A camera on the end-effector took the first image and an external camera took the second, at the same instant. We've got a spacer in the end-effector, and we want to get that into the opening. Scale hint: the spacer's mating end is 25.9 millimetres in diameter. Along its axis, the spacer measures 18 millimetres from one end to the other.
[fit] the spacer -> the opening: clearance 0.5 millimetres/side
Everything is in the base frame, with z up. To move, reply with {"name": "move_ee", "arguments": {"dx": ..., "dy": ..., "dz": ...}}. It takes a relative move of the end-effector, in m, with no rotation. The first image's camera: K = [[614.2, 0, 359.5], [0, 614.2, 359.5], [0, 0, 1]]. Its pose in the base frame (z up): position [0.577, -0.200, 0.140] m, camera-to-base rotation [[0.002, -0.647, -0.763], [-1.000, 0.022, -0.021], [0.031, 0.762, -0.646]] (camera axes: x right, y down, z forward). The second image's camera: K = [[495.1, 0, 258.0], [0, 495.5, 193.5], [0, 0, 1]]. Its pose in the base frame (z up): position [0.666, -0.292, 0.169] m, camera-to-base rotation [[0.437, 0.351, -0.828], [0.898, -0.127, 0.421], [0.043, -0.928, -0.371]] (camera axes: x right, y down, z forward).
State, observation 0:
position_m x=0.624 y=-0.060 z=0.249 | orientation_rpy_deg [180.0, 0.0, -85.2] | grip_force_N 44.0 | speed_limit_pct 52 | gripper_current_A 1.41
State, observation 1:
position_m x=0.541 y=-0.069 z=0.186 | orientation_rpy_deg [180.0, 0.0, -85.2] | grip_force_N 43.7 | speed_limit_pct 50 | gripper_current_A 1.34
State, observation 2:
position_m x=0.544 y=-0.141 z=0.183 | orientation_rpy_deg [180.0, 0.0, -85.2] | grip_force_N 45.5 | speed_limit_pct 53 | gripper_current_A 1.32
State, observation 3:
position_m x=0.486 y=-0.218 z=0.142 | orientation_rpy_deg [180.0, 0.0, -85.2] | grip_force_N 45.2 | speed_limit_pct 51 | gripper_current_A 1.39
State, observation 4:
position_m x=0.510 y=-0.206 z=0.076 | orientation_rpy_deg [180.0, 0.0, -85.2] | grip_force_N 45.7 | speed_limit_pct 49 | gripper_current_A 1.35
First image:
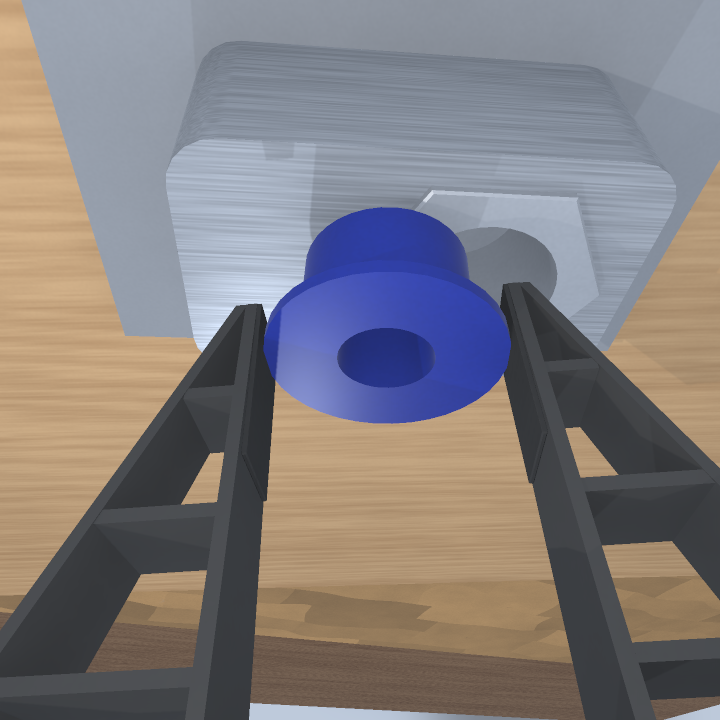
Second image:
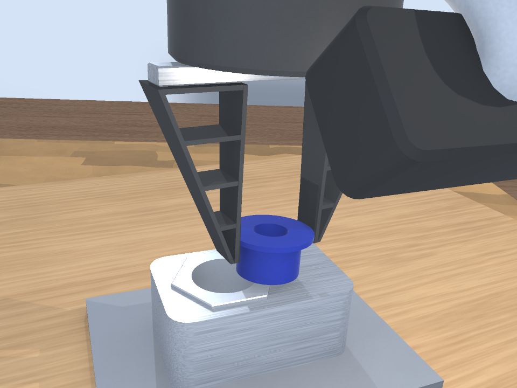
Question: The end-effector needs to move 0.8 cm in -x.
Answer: {"name": "move_ee", "arguments": {"dx": -0.008, "dy": 0.000, "dz": 0.000}}

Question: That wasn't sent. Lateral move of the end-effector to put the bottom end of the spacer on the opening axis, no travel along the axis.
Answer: {"name": "move_ee", "arguments": {"dx": -0.007, "dy": -0.016, "dz": 0.000}}

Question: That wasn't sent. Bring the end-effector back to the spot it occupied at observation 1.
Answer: {"name": "move_ee", "arguments": {"dx": 0.031, "dy": 0.137, "dz": 0.110}}
